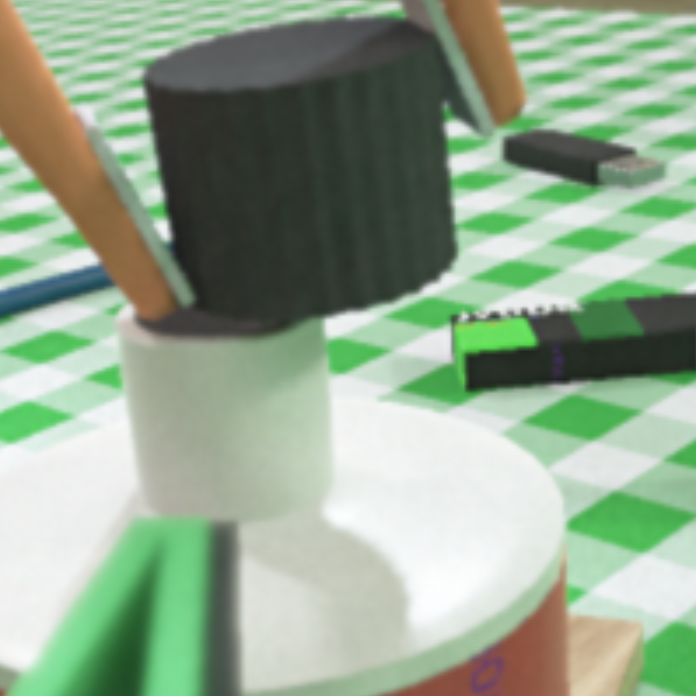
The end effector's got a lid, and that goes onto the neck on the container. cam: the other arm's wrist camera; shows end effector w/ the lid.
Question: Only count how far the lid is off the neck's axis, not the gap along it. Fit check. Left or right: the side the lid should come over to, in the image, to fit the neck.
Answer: Left
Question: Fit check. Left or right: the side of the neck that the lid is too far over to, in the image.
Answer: Right
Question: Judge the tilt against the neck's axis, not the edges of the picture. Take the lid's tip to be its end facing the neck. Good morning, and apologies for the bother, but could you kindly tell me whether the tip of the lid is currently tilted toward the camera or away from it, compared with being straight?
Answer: Away
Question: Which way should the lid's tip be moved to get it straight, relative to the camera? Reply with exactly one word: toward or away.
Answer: toward
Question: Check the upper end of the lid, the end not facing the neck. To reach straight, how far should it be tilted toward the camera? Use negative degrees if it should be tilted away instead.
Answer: -2°
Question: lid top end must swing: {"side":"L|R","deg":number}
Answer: {"side":"R","deg":3}
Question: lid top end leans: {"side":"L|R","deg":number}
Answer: {"side":"L","deg":3}
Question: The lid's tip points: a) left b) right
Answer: b
